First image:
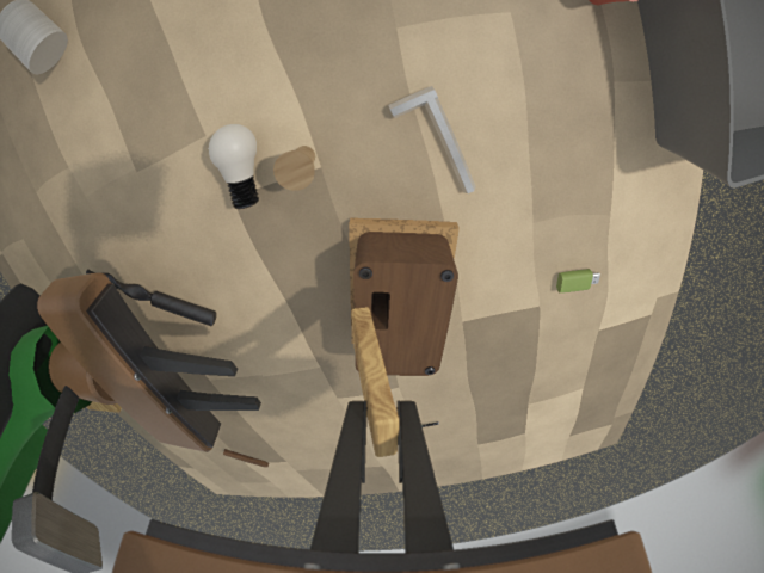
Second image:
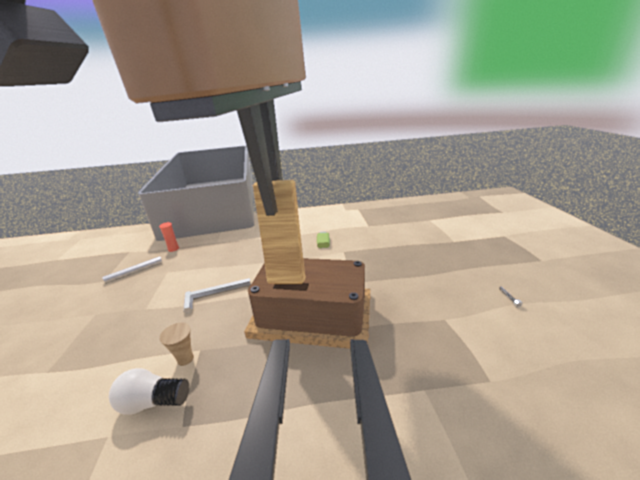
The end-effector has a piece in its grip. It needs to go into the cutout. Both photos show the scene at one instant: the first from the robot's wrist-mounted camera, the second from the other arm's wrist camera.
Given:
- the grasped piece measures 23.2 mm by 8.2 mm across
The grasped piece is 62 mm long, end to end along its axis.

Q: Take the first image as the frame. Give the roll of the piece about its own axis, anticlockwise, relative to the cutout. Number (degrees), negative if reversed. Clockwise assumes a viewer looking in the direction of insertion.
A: 2

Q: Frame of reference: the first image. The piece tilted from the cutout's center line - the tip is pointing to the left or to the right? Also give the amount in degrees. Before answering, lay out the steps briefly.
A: Tip at (361, 326)
50 mm back along its center line: (380, 413)
If it were straight, that would be at (355, 418)
The difference has a component of 24.9 px to the right
At about 2.76 px/mm, that's 24.9 / 2.76 = 9.0 mm
Its back end leans asin(9.0 / 50) = 10° that way, so its tip points to the left
Answer: 10° left

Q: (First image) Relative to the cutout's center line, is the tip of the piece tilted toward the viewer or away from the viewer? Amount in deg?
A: 3° away
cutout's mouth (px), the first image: (380, 311)
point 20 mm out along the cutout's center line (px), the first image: (379, 341)
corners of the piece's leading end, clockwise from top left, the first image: (353, 309), (366, 308), (368, 342), (355, 344)
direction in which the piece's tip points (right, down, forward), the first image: [-0.18, -0.54, 0.82]
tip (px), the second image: (286, 281)
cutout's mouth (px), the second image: (290, 285)
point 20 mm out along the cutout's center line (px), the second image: (287, 260)
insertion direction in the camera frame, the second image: [0.06, 0.87, 0.48]
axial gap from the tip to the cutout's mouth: 10.3 mm
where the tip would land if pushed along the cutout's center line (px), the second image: (288, 294)
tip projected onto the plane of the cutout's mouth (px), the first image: (362, 312)

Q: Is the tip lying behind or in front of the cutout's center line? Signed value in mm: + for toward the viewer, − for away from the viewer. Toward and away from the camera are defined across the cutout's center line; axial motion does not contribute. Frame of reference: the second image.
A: 8.5

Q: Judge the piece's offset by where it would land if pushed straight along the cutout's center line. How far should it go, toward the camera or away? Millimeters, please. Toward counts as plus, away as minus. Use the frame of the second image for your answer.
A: -8.5 mm
